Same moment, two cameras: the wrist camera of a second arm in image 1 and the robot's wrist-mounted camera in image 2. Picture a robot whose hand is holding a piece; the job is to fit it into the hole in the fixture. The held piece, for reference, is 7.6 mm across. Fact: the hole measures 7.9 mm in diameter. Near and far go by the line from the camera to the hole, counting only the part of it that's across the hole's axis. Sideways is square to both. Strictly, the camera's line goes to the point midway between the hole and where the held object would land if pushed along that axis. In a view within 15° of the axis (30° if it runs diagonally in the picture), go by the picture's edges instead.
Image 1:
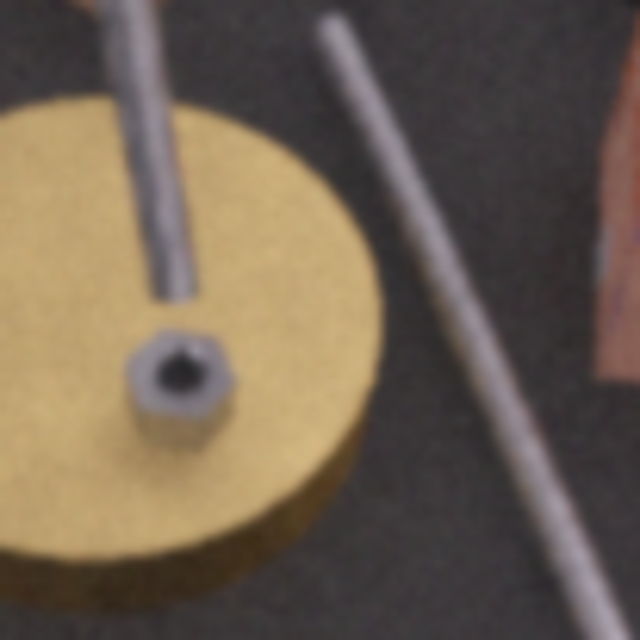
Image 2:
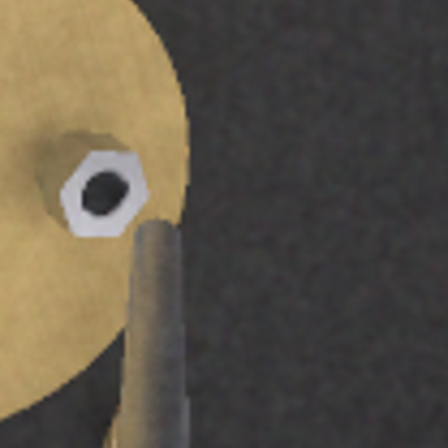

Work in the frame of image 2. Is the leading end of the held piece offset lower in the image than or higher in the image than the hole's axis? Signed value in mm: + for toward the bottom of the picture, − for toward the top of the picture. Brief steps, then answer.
Leading end at [157, 241], hole at [105, 194]
Gap along the axis ≈ 19.1 mm
Pushed straight in, it lands at [101, 197]
Its miss has a component of 4.8 px toward the bottom of the picture
Scale that way ≈ 6.07 px/mm
Offset = 4.8 / 6.07 = 0.8 mm
So: 0.8
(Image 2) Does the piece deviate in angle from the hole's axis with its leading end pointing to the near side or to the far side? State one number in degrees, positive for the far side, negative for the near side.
27
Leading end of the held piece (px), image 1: [175, 293]
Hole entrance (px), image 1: [180, 371]
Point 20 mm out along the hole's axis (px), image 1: [180, 292]
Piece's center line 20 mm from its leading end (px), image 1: [152, 161]
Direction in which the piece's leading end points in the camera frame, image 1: [0.13, 0.81, 0.57]
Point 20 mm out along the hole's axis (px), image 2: [164, 240]
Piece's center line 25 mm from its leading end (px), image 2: [156, 297]
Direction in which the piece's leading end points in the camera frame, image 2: [0.02, -0.22, 0.98]
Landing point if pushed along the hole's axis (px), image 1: [175, 369]
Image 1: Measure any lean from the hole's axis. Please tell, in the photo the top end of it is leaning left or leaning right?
left
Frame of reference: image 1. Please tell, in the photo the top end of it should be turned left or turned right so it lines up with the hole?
right
